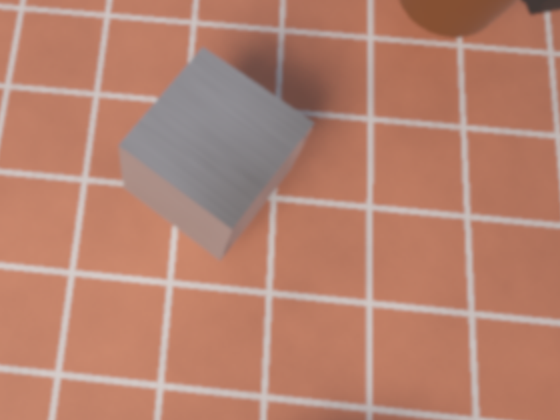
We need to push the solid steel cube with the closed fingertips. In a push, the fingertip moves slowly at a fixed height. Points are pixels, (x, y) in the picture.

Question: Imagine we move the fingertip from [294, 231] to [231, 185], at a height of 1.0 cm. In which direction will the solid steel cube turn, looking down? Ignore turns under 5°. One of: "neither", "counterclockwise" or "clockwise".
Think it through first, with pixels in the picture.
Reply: In the picture, it goes mostly left.
The center of mass is at [211, 157]. Projected to the push's height, it's at [209, 169].
The push's line passes through the center of mass.
Pushing left, through the center of mass, slides it with almost no turn.
Answer: neither
